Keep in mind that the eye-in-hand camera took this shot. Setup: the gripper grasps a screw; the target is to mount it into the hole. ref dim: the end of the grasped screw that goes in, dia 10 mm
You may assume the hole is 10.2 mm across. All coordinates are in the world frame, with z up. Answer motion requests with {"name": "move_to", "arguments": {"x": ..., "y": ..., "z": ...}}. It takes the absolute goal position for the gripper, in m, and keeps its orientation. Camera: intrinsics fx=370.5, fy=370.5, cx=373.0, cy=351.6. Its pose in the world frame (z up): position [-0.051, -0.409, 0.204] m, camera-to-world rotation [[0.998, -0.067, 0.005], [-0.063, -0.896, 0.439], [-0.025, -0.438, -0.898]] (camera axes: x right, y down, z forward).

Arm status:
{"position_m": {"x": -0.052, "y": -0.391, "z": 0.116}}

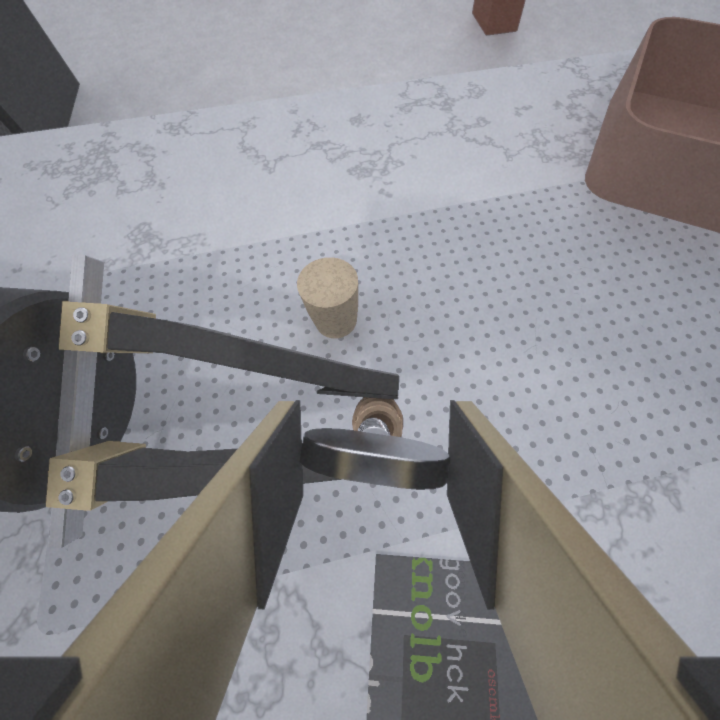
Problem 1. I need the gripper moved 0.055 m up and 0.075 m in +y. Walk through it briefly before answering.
Now at {"x": -0.052, "y": -0.391, "z": 0.116}
Move by {"x": 0.000, "y": 0.075, "z": 0.055}
x: -0.052 + 0.000 = -0.052
y: -0.391 + 0.075 = -0.316
z: 0.116 + 0.055 = 0.171
Answer: {"name": "move_to", "arguments": {"x": -0.052, "y": -0.316, "z": 0.171}}

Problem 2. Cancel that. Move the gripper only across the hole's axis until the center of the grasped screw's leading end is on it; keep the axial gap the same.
{"name": "move_to", "arguments": {"x": -0.050, "y": -0.391, "z": 0.116}}
